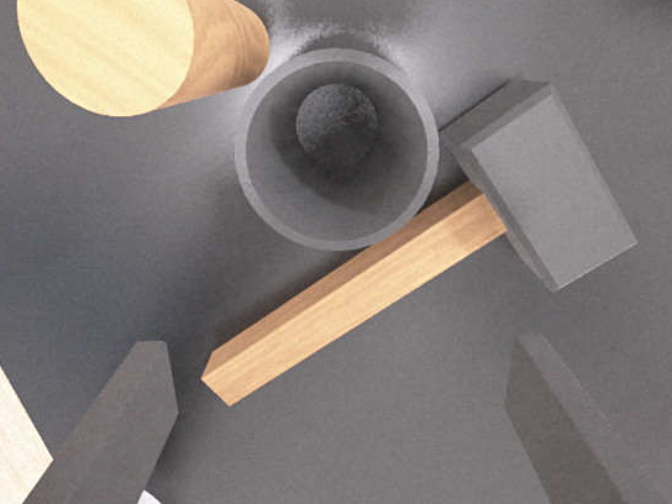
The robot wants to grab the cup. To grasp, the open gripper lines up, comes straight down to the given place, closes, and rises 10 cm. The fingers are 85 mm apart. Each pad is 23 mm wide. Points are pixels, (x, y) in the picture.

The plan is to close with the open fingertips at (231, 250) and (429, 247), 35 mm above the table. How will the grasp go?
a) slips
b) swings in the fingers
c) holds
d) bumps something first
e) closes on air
e
